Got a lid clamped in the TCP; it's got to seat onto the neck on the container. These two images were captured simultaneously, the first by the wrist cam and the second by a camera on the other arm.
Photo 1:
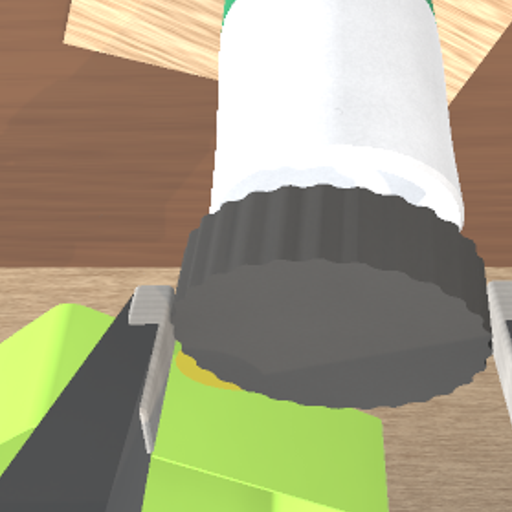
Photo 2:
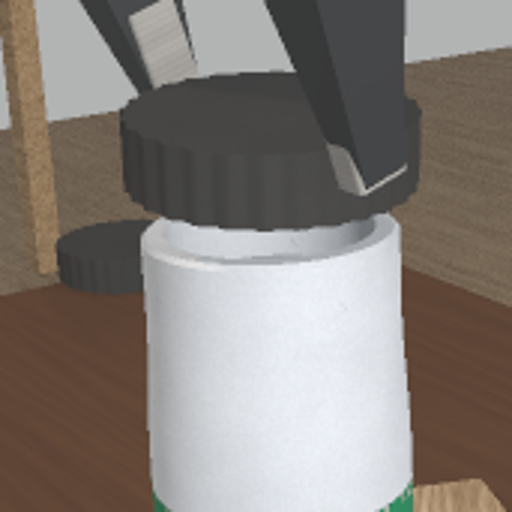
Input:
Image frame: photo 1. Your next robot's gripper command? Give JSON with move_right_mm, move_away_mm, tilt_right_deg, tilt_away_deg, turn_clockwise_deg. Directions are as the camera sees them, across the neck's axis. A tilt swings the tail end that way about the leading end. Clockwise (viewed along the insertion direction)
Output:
{"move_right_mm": 1.2, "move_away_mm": -0.2, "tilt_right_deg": 5, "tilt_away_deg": 1, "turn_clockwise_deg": 0}
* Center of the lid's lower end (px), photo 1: (332, 273)
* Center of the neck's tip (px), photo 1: (336, 228)
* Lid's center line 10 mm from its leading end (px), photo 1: (329, 321)
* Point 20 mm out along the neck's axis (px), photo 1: (340, 322)
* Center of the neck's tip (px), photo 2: (270, 227)
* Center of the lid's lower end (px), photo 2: (271, 180)
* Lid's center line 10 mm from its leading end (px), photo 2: (271, 131)
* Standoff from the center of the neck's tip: 9.9 mm
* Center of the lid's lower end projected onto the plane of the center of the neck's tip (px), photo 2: (274, 228)
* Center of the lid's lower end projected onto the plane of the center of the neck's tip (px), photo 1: (330, 229)
